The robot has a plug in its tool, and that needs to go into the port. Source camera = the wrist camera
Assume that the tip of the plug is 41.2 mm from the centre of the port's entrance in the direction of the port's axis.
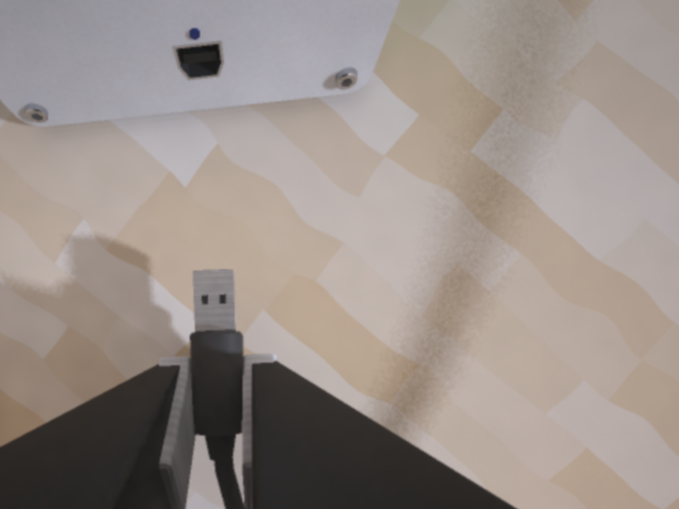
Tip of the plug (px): (214, 273)
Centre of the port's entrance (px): (200, 61)
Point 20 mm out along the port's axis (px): (207, 166)
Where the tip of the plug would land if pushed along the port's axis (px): (200, 61)
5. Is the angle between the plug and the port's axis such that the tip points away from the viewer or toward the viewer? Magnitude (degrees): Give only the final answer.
Toward, 1.5°
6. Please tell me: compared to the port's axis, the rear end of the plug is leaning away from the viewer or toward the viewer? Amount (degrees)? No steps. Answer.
Away, 1.5°
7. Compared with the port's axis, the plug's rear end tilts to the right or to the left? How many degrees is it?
Left, 2.0°
